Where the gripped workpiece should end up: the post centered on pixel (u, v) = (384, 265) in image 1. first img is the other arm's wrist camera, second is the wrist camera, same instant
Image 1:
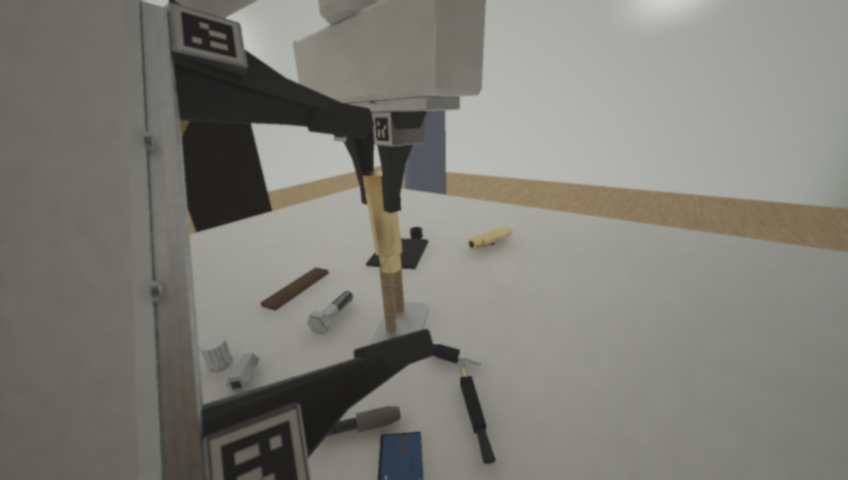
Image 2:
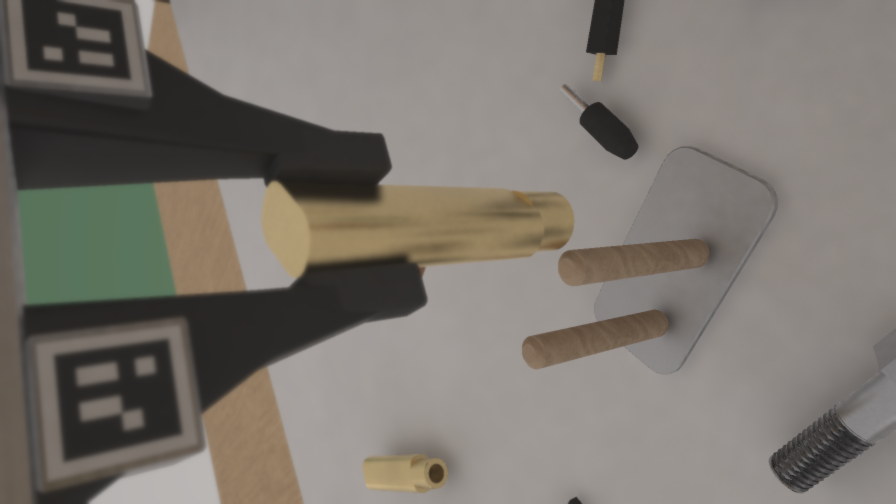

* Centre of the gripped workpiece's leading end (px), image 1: (391, 268)
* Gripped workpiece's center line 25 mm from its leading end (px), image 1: (386, 238)
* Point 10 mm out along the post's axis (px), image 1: (383, 253)
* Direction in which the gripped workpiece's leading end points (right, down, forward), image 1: [0.09, 0.91, 0.42]
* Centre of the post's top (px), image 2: (566, 268)
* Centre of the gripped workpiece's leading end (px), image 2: (550, 221)
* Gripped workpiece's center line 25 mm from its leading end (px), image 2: (479, 223)
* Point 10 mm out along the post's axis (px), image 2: (539, 272)
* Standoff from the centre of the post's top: 2.6 mm
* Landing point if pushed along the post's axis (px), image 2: (557, 221)
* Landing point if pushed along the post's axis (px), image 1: (391, 271)
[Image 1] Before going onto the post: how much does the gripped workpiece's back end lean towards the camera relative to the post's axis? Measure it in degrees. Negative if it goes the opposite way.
1
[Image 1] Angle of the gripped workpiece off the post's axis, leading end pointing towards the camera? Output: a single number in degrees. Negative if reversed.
-1
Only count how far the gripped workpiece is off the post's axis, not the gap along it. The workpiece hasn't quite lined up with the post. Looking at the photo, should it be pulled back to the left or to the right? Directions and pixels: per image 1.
It should be pulled back to the left.
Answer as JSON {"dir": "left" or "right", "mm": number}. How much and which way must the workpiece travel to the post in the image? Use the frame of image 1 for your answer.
{"dir": "left", "mm": 4.7}
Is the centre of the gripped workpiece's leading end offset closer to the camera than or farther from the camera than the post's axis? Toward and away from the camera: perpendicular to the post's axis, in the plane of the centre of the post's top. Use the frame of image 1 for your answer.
Closer
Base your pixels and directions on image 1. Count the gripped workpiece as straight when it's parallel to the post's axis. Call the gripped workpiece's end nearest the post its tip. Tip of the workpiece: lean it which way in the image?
Left
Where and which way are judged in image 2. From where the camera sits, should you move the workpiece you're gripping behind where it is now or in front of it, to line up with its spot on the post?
In front
